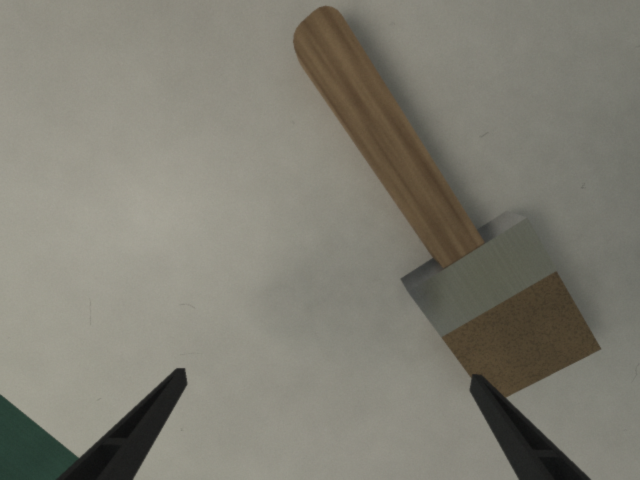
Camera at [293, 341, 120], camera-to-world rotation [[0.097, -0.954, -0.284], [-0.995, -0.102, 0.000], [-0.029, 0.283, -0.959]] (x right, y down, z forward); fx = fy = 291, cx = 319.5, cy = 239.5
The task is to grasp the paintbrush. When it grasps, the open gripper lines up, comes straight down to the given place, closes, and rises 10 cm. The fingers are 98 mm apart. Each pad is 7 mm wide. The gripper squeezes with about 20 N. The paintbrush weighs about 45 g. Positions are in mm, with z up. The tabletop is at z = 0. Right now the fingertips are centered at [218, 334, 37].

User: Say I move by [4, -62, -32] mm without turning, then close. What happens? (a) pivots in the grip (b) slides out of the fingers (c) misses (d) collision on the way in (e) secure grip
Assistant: d

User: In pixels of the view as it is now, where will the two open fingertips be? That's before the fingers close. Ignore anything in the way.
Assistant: [356, 331] and [580, 335]

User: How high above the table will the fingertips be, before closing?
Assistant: 6 mm
